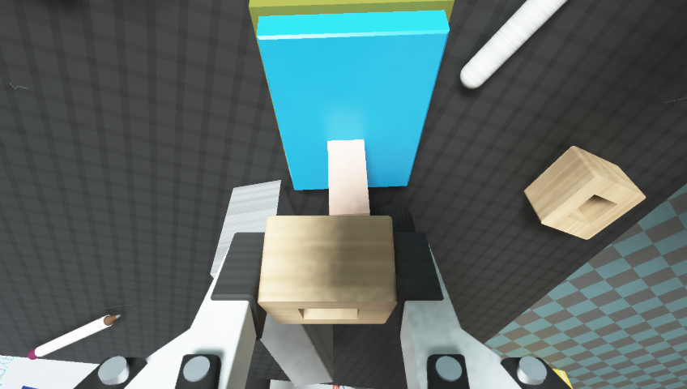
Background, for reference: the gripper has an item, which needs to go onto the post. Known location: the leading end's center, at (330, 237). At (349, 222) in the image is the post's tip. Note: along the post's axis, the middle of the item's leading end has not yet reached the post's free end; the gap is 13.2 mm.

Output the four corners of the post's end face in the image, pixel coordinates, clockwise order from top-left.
(329, 214), (369, 213), (367, 229), (330, 231)
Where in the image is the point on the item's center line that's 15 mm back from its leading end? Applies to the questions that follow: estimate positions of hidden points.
(330, 288)
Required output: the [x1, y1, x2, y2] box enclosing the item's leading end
[265, 214, 392, 255]
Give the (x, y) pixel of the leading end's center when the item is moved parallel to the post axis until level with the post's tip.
(330, 198)
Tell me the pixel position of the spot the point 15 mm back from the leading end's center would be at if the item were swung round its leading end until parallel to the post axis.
(332, 288)
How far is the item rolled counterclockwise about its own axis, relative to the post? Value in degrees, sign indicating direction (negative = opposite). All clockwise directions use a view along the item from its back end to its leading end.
0
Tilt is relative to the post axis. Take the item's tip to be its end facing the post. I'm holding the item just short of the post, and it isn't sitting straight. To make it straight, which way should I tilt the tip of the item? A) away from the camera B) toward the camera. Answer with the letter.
A
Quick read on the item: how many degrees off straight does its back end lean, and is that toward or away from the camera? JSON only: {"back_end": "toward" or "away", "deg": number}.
{"back_end": "away", "deg": 2}
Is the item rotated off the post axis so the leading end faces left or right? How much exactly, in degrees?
2° right
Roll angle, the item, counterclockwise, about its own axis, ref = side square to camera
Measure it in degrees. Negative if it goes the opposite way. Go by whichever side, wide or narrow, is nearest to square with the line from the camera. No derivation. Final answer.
2
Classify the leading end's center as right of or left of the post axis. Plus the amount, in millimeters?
6 mm left
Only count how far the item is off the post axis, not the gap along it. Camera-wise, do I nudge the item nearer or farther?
farther
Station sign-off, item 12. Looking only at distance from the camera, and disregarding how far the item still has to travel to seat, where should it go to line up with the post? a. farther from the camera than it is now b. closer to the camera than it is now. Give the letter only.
a
